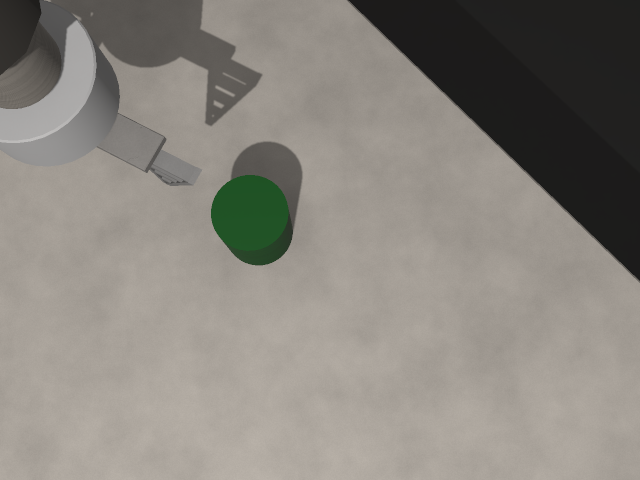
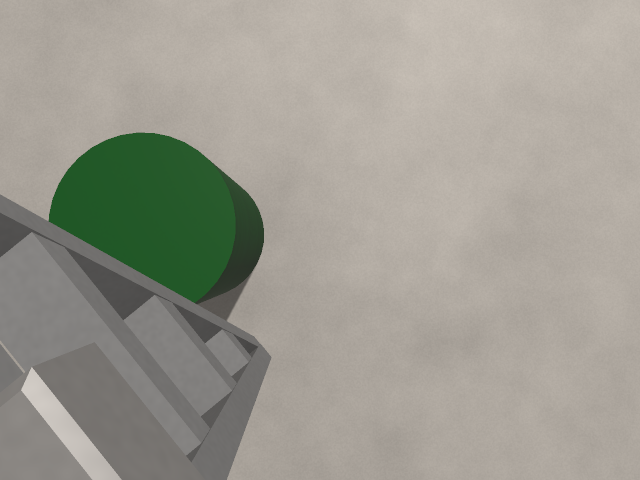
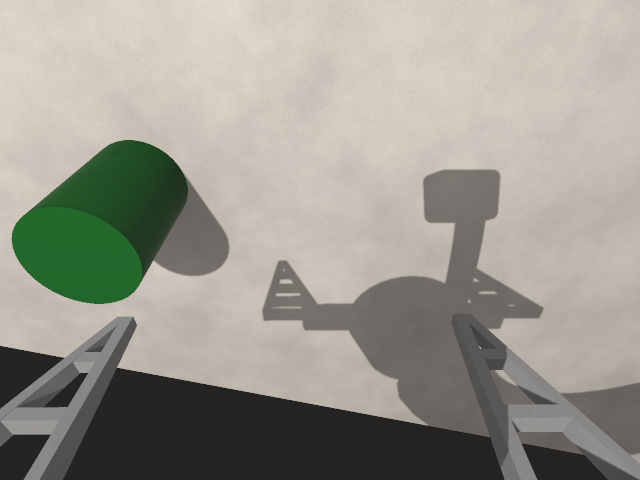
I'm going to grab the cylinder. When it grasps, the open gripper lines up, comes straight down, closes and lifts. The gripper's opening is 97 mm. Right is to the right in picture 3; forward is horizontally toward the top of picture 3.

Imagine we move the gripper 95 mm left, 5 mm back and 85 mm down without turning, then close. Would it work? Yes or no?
Yes
